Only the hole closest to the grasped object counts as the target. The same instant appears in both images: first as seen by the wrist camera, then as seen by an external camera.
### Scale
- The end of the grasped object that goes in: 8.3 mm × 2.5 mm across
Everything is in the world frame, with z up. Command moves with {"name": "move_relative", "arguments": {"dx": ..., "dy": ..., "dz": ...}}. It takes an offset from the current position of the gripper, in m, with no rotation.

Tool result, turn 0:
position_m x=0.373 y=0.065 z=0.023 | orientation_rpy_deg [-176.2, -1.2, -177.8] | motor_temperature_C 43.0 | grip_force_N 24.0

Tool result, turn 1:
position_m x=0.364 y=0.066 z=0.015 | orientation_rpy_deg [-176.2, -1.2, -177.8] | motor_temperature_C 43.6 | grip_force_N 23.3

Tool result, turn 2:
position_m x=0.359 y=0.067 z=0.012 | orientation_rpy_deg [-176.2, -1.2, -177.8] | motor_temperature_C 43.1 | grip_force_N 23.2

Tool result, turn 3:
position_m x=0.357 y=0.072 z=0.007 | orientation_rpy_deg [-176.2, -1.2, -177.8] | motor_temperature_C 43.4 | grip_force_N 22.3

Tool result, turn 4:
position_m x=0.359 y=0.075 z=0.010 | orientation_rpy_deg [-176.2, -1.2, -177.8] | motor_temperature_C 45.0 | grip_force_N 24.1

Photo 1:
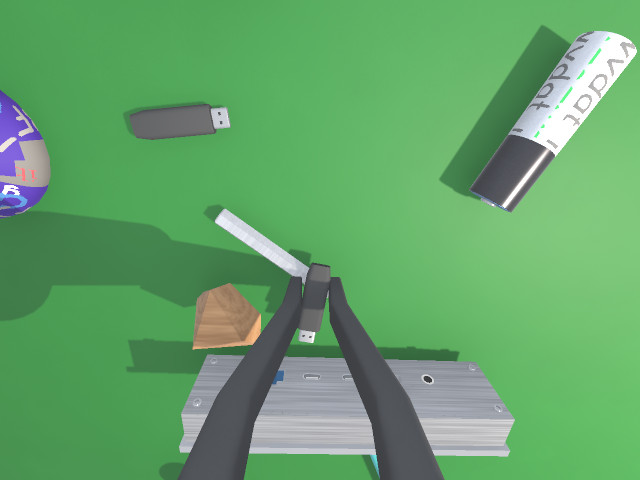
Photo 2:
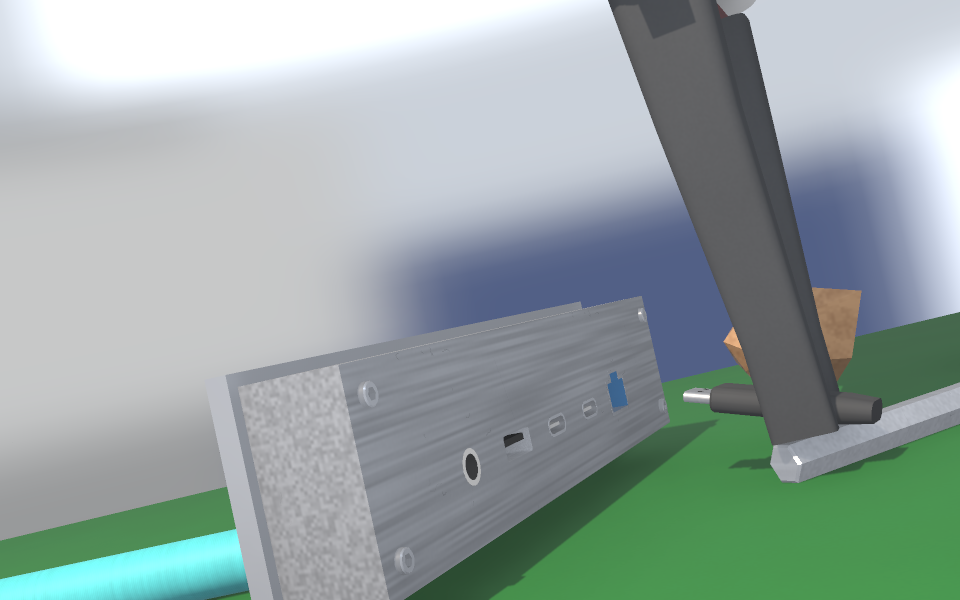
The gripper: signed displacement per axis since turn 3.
x=0.002 y=0.003 z=0.003

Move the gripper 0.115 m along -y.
{"name": "move_relative", "arguments": {"dx": 0.000, "dy": -0.115, "dz": 0.000}}
